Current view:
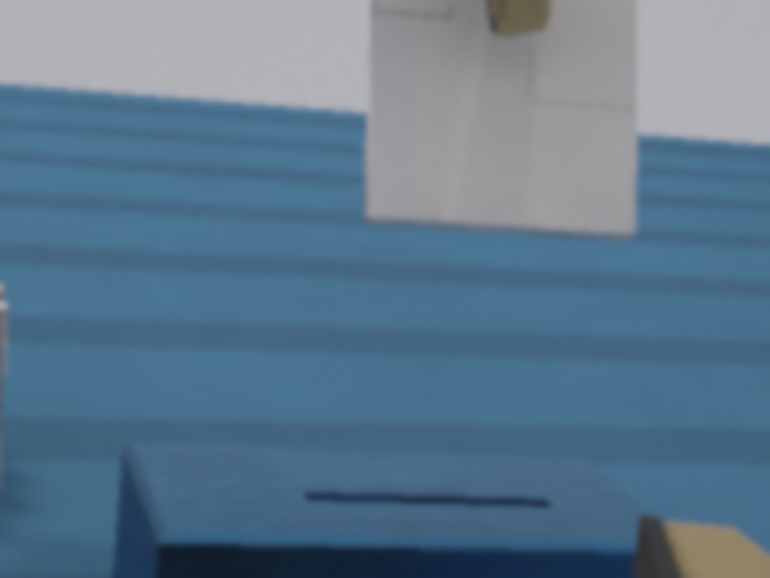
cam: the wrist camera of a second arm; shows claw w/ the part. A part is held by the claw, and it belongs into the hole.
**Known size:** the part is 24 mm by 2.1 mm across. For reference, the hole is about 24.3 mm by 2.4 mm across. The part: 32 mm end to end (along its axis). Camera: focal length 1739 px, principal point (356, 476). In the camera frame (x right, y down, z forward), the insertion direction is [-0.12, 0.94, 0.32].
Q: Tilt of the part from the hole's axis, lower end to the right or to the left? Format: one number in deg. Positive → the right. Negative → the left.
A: +6

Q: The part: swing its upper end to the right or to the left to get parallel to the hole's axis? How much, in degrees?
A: Right, 6 degrees

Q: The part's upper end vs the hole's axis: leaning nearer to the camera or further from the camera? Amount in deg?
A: Further, 28 degrees

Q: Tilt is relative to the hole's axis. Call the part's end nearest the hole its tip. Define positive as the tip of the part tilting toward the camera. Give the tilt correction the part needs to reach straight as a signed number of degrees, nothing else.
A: -28

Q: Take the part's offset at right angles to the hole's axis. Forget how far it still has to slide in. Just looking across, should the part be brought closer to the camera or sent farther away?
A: farther away

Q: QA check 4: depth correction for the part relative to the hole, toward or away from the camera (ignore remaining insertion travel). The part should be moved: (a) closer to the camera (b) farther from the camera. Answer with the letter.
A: b

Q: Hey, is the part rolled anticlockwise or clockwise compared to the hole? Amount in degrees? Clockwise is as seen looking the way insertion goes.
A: Clockwise, 10 degrees
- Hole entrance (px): (429, 499)
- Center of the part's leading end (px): (499, 230)
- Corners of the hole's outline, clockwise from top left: (301, 491), (544, 498), (553, 507), (307, 501)
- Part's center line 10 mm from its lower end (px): (502, 122)
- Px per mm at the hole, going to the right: 10.6
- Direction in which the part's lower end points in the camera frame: [-0.04, 0.98, -0.17]
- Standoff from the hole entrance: 26.7 mm
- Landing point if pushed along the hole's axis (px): (458, 512)
